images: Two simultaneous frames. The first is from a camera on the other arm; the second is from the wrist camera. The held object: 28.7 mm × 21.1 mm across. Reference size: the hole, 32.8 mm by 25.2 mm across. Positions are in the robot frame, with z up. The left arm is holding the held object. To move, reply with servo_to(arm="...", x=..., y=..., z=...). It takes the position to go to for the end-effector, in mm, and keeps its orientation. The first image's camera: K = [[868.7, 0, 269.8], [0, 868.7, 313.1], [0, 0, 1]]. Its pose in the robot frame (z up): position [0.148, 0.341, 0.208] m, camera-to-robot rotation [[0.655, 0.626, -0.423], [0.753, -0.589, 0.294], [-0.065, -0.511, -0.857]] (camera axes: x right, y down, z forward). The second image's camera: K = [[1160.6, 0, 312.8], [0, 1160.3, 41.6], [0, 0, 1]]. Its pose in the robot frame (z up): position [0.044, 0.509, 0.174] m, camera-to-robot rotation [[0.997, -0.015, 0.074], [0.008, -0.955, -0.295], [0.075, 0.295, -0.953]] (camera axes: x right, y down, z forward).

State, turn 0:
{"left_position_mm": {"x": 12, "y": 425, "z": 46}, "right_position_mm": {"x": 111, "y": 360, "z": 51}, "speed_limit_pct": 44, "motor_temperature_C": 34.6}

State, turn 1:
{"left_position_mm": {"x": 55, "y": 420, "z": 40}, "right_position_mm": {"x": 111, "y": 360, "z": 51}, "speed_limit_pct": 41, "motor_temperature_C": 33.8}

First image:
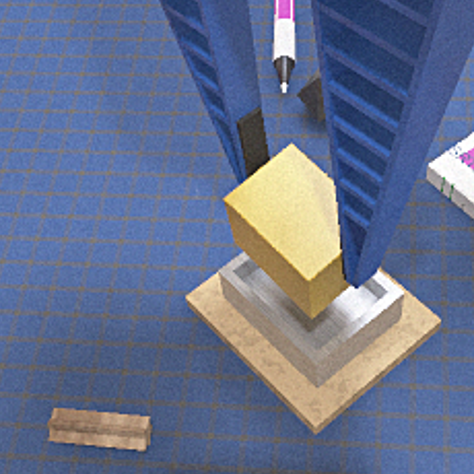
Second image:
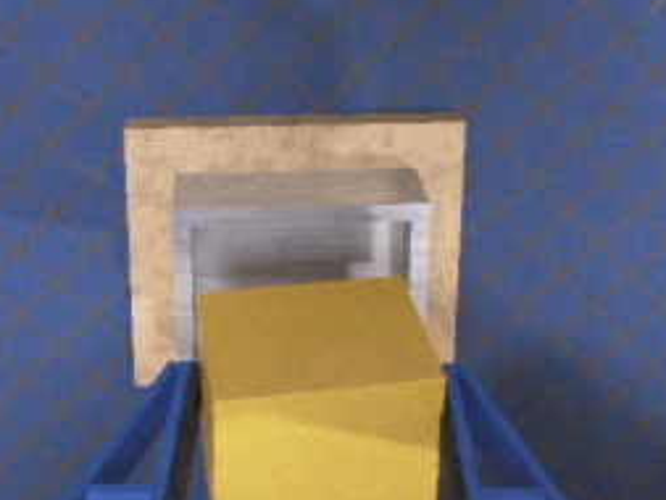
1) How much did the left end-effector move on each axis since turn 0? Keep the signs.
{"x": 43, "y": -5, "z": -6}

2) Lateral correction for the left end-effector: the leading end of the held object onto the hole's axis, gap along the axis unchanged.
servo_to(arm="left", x=56, y=420, z=40)
